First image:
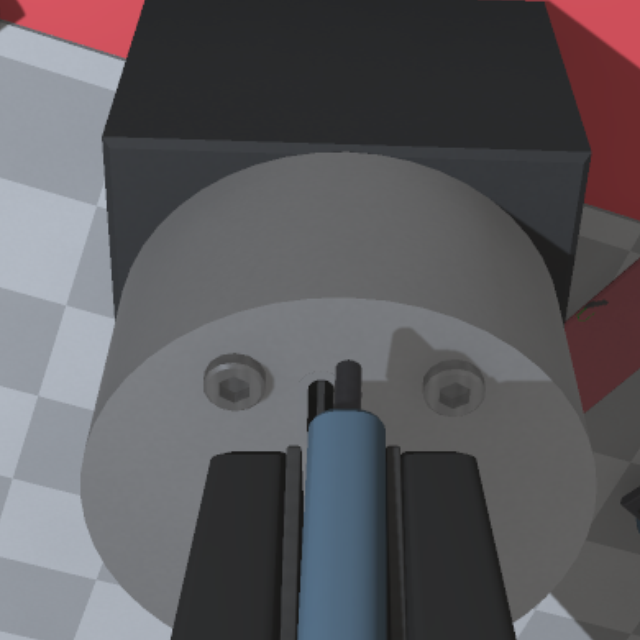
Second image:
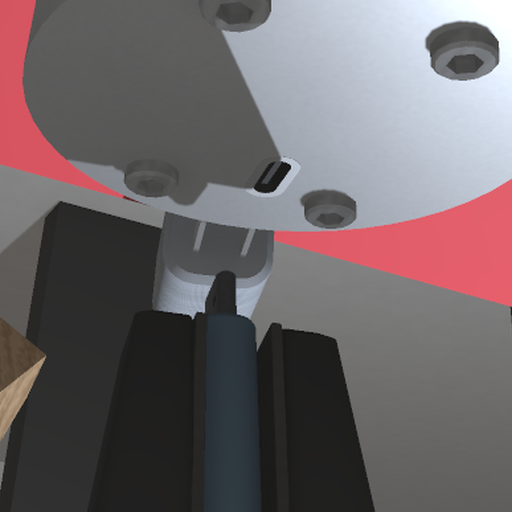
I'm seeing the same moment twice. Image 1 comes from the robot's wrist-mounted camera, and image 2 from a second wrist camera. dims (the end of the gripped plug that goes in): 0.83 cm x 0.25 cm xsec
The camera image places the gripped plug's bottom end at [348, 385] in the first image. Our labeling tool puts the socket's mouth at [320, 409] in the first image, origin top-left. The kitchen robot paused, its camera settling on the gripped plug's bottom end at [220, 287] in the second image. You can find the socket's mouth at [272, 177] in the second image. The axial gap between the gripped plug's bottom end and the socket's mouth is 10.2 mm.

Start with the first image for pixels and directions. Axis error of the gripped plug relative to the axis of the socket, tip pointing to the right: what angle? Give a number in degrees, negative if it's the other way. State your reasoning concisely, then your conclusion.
Tip at [348, 385]
20 mm back along its center line: [344, 567]
If it were straight, that would be at [349, 539]
The difference has a component of 4.6 px to the left
At about 11.68 px/mm, that's 4.6 / 11.68 = 0.4 mm
Its tail end leans asin(0.4 / 20) = 1° that way, so its tip points to the right
Final answer: 1
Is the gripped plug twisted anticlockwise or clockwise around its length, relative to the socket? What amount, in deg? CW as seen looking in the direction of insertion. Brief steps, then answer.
Across its tip, its midline runs from [335, 385] to [361, 385]
Matched to the socket, that would run from [335, 385] to [361, 386]
So it's rolled about 2° anticlockwise
Final answer: 2° anticlockwise
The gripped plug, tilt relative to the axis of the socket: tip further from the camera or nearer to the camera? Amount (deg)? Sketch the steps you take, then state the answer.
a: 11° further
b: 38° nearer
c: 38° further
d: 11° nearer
If it were straight, the gripped plug would be seen about 40° from end-on
It's seen about 51° from end-on
Its tail end leans 51 - 40 = 11° further from the camera, so its tip points nearer to the camera
Final answer: d
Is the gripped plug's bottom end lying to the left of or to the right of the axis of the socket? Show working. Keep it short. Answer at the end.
Tip at [348, 385], socket at [320, 409]
Gap along the axis ≈ 10.2 mm
Pushed straight in, it lands at [348, 321]
Its miss has a component of 26.9 px to the right
Scale that way ≈ 9.39 px/mm
Offset = 26.9 / 9.39 = 2.9 mm
Final answer: right
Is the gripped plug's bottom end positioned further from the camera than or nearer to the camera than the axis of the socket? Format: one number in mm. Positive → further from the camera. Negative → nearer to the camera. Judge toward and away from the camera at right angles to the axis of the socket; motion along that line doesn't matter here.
-12.1
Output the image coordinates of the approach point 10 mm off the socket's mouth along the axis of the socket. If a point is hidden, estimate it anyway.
[319, 475]
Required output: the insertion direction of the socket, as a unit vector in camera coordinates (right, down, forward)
[0.00, -0.54, 0.84]
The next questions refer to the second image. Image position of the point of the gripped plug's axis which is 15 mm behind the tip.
[221, 396]
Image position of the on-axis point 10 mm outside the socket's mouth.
[269, 252]
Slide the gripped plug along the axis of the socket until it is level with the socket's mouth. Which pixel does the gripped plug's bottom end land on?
[225, 214]
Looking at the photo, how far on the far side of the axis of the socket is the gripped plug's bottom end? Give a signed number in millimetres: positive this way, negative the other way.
11.1
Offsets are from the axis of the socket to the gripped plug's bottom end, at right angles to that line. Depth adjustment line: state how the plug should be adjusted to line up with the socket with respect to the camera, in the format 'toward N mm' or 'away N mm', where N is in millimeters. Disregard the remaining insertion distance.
toward 11.1 mm
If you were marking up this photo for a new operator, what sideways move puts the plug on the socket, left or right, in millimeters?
Right, 5.7 mm
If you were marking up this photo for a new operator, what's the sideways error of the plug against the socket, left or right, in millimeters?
Left, 5.7 mm
